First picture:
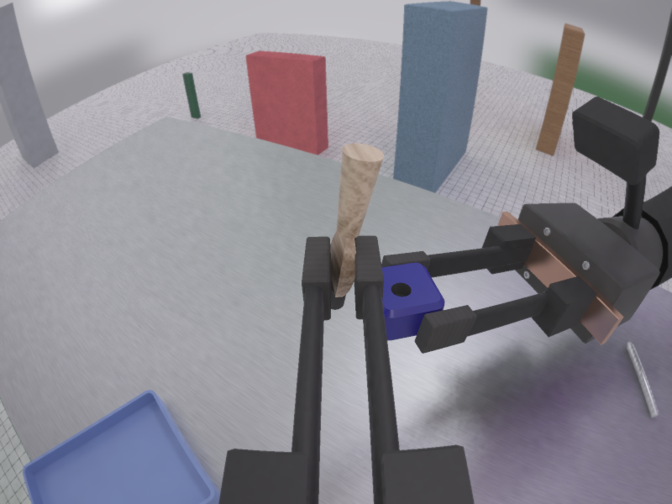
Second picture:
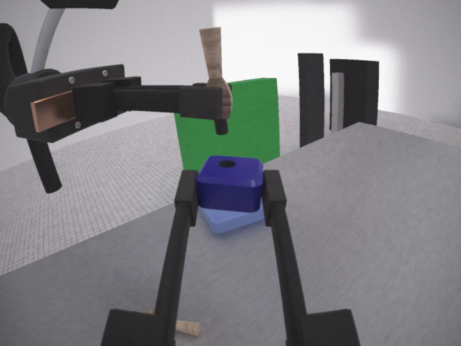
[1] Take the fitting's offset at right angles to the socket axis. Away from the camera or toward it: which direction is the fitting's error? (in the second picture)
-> Away from the camera.
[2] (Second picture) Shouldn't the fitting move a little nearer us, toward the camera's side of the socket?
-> Yes
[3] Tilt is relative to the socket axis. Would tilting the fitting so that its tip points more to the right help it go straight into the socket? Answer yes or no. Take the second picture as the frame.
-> no
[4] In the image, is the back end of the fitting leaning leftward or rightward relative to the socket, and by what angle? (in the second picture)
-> Leftward, 6°
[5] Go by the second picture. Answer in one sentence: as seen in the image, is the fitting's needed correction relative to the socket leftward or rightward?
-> Its needed correction is rightward.
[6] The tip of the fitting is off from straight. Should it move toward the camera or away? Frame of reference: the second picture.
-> toward
